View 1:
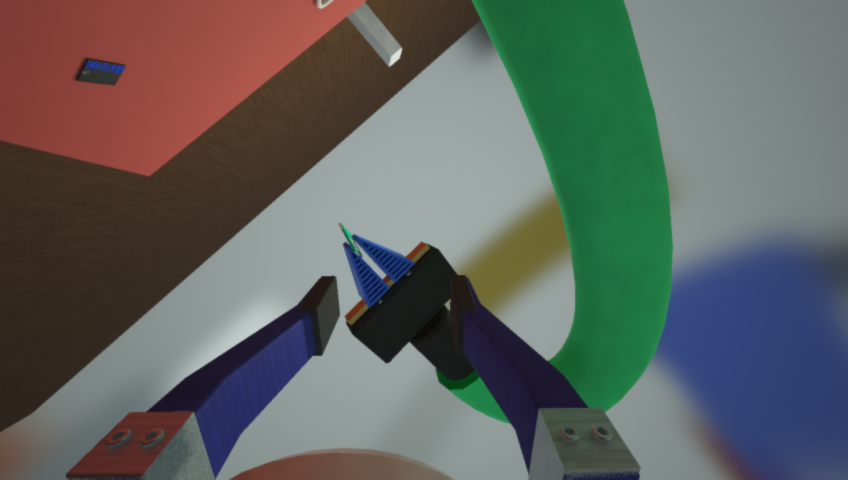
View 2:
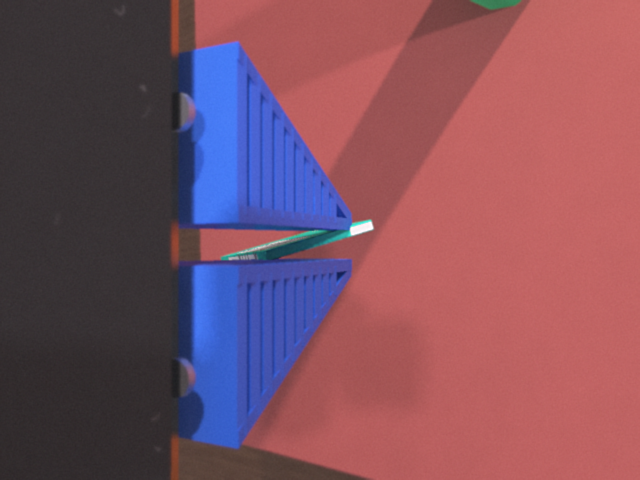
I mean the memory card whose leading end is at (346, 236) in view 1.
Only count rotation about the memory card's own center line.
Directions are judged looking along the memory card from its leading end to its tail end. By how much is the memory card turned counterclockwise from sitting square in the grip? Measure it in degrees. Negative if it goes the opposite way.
-15

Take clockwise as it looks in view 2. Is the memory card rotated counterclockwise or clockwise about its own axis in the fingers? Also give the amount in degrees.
15 degrees counterclockwise
